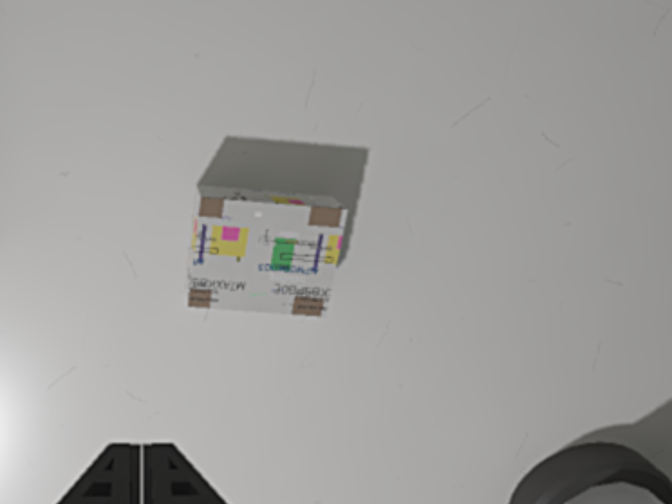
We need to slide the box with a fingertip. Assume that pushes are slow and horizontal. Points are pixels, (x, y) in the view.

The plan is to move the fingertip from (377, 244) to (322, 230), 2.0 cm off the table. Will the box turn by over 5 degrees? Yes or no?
Yes

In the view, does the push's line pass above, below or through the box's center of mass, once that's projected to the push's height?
Above it

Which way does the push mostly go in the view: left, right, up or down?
left
